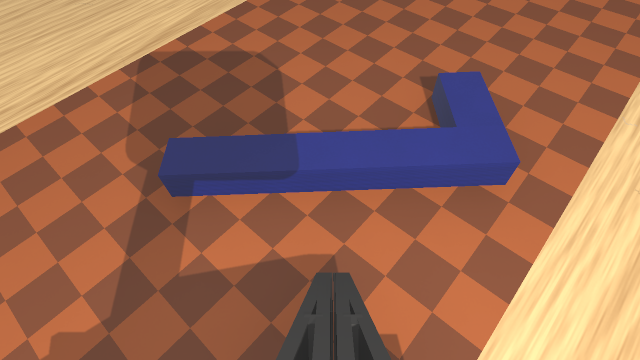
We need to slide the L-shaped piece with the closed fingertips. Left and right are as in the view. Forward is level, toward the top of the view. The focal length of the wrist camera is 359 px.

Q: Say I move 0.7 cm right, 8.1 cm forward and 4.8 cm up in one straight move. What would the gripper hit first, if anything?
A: Nothing

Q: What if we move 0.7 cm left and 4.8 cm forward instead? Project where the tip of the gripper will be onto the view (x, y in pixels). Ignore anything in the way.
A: (311, 173)
